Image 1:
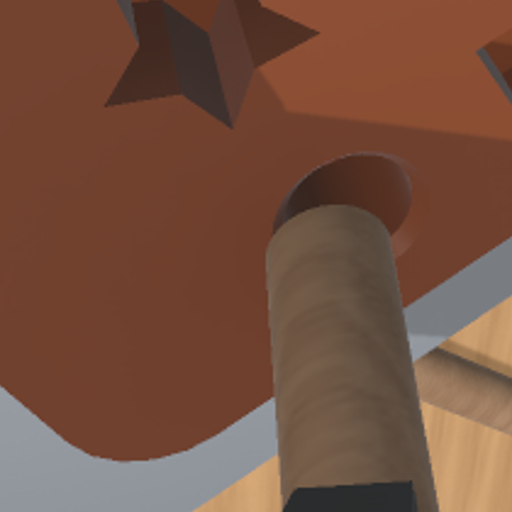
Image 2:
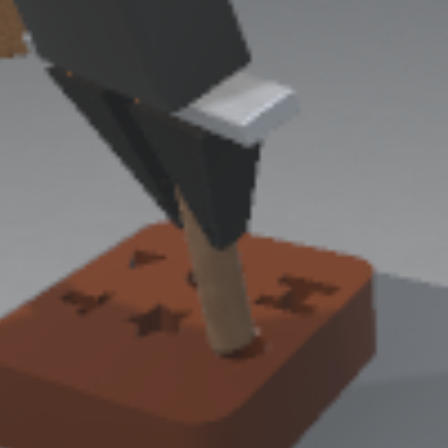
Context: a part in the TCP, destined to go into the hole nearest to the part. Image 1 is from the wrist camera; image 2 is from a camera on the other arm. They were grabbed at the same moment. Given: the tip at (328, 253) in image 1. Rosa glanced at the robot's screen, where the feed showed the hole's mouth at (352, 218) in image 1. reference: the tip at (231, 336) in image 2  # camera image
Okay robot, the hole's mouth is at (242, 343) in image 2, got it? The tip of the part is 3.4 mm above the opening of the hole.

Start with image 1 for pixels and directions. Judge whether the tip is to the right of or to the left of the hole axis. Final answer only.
Left
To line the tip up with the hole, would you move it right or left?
Right
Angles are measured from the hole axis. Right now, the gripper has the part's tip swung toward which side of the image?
Right
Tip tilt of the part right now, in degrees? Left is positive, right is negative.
-8°
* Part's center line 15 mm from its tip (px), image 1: (344, 379)
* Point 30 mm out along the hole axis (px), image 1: (439, 469)
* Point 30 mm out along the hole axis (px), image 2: (235, 243)
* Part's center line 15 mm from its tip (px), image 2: (222, 289)
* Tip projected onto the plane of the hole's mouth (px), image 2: (232, 348)
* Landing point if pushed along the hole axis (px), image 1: (321, 229)
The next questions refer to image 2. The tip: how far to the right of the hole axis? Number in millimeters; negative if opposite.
-3
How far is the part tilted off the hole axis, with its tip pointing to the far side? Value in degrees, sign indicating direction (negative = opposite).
4
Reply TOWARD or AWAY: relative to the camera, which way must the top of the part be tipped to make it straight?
AWAY
